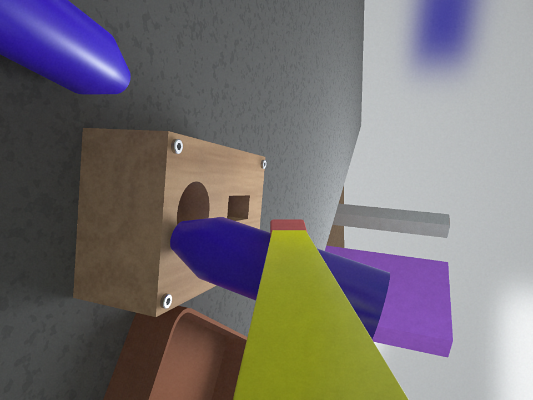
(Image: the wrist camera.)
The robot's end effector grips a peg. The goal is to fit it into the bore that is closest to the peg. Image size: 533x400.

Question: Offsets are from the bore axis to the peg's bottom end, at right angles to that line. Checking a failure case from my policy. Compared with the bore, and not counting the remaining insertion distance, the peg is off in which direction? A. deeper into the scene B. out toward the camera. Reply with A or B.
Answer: B
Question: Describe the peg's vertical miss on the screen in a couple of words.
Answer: Too far down
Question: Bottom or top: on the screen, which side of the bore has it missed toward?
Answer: bottom
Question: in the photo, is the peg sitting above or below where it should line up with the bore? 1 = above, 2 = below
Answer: 2
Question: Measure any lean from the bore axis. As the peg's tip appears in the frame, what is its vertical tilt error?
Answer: Tip tilted up
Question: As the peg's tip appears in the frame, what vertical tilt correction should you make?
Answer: Tip tilted down
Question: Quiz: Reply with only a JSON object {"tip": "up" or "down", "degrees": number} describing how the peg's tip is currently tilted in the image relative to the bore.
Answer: {"tip": "up", "degrees": 11}
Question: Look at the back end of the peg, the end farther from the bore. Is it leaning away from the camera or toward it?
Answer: Away
